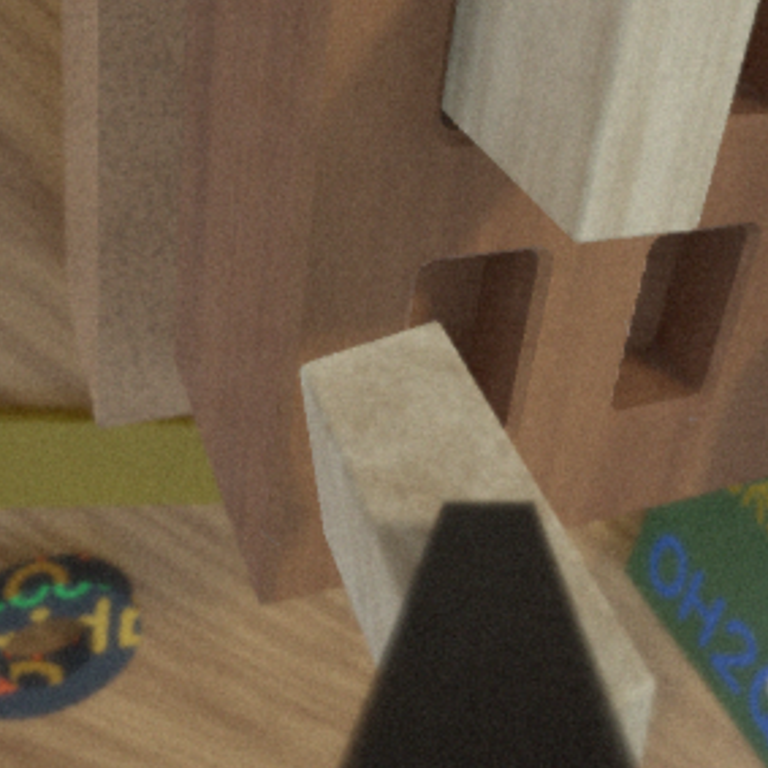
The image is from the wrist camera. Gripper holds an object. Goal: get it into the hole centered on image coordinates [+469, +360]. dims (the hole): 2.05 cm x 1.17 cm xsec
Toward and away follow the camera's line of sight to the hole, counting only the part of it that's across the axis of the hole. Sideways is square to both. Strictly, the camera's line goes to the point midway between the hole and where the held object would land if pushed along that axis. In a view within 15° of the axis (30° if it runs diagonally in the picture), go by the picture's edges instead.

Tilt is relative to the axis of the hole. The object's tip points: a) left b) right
b

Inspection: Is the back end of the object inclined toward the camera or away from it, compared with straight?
The back end is inclined 6° away from the camera.

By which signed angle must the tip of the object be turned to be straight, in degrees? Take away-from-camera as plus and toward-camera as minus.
+6°

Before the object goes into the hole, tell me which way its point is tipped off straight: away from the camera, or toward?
Toward

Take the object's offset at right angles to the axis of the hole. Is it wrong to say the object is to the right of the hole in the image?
Yes

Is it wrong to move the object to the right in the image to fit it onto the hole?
No

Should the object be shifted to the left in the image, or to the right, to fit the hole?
It should be shifted to the right.

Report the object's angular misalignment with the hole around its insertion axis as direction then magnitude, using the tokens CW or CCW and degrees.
CCW 13

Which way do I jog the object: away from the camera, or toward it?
away
